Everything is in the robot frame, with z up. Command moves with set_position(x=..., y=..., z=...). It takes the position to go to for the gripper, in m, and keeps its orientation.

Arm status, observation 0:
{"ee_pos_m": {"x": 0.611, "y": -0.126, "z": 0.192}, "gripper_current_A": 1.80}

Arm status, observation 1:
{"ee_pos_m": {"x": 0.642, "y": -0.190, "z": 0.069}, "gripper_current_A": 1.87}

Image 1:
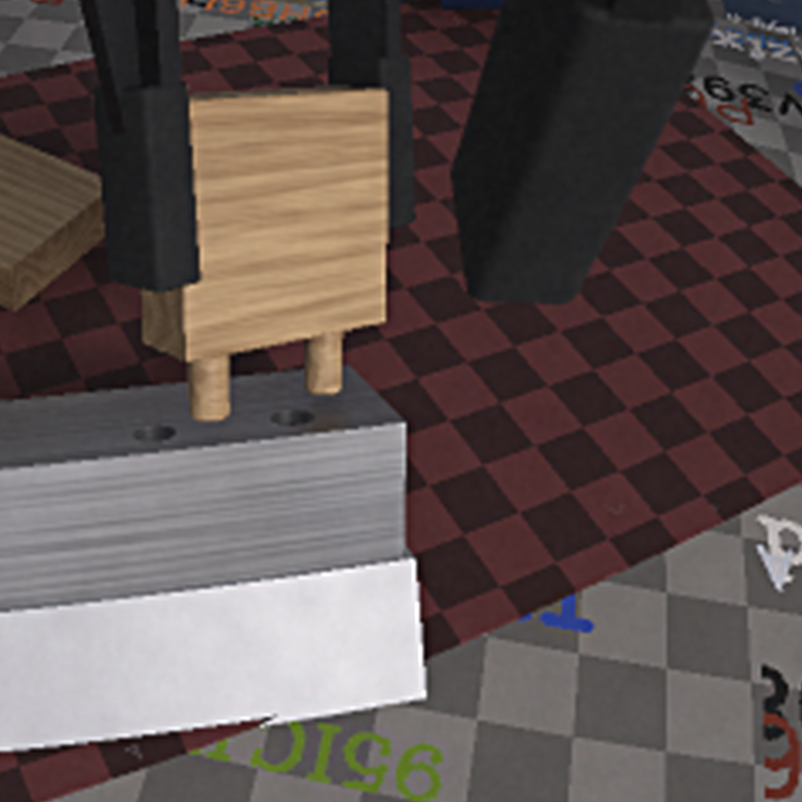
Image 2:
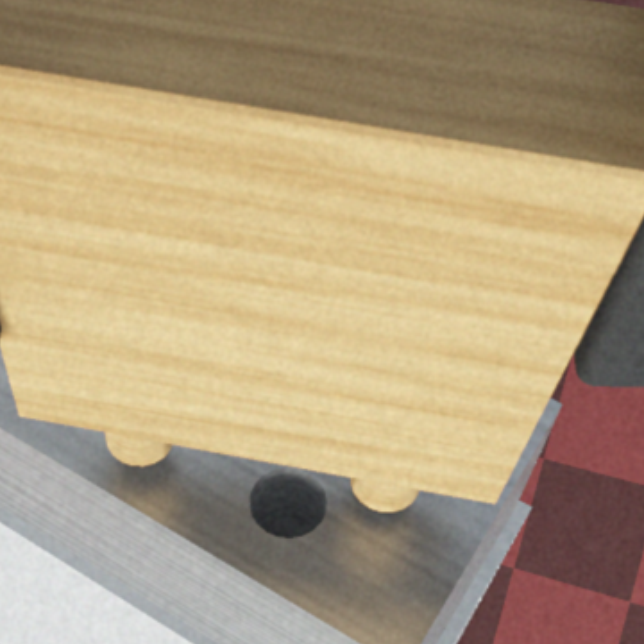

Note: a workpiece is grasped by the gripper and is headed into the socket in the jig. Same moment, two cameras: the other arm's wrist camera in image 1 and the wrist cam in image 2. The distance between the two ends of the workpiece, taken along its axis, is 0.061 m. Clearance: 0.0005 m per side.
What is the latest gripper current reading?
1.87 A
